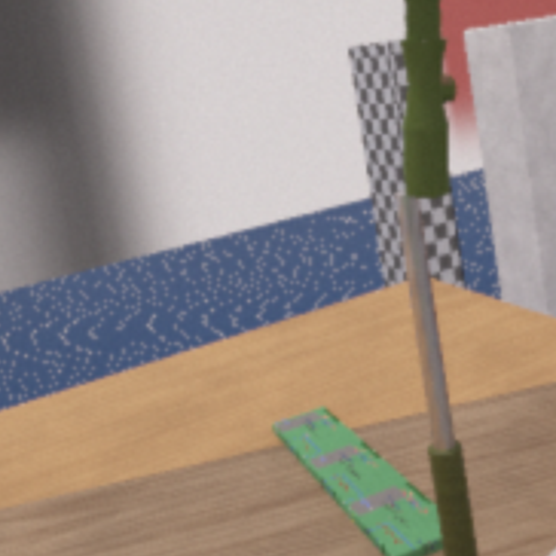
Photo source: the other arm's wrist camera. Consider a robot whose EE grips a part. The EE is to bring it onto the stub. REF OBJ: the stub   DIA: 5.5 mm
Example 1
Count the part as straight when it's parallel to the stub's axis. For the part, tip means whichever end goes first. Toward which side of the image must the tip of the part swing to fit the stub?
Right
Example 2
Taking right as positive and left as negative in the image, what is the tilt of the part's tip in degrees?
-7°
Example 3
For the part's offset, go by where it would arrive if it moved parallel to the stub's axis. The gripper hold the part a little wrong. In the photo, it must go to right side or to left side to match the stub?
Left side
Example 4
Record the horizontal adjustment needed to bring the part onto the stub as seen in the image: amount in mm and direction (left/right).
4.7 mm left
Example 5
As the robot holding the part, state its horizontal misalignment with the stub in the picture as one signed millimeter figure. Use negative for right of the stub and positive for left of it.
-4.7 mm
